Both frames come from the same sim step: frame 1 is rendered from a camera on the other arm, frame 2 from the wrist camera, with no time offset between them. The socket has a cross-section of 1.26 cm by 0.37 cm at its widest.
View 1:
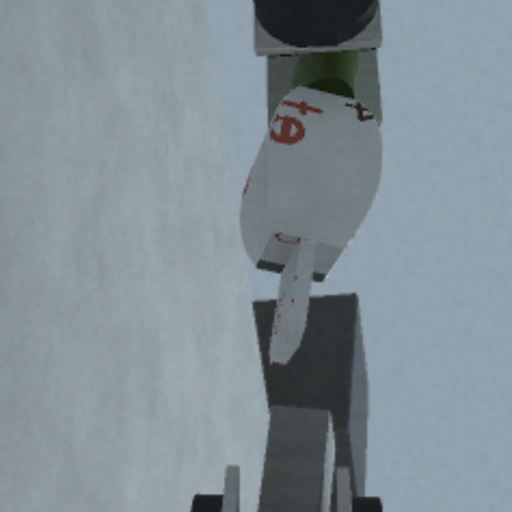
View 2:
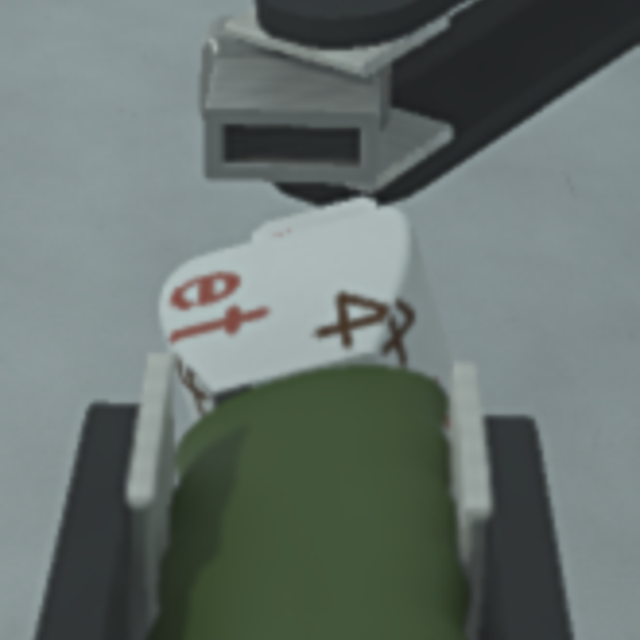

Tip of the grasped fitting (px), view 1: (284, 355)
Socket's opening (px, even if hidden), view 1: (304, 428)
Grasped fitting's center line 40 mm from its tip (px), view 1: (322, 94)
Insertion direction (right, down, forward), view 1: [-0.12, 0.86, -0.49]
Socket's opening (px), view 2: (291, 146)
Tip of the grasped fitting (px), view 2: (317, 218)
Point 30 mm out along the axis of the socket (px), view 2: (281, 296)
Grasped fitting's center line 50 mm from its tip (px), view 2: (308, 548)
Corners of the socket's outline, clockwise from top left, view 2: (222, 125), (361, 129), (359, 167), (221, 163)
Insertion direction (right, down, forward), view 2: [0.02, -0.25, 0.97]
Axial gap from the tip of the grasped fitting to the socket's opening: 8 mm
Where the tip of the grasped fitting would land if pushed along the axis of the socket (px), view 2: (318, 181)
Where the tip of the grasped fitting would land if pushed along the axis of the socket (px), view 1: (276, 419)
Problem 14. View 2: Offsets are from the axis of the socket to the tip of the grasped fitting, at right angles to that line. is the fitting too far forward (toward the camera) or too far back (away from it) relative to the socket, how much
too far back, 3 mm
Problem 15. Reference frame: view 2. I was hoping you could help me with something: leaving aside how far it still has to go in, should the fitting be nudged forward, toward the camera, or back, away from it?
forward
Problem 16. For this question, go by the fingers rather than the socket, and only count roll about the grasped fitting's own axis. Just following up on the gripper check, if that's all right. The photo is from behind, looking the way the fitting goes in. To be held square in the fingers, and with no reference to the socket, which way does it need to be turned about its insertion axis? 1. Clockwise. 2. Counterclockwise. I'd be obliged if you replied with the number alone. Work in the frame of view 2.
1
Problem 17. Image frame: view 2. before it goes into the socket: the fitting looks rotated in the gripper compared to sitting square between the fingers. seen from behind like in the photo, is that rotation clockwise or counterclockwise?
counterclockwise
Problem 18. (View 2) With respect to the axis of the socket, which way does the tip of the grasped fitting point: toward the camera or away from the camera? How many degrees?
Away, 1 deg
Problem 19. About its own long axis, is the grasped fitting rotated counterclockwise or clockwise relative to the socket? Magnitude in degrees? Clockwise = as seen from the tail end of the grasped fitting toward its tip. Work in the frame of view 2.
Counterclockwise, 18 deg
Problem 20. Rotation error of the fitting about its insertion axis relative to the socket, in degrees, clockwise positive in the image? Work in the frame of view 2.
-18
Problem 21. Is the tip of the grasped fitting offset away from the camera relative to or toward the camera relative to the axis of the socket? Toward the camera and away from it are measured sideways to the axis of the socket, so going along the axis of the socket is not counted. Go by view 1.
Toward
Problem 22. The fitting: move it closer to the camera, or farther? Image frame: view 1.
Farther
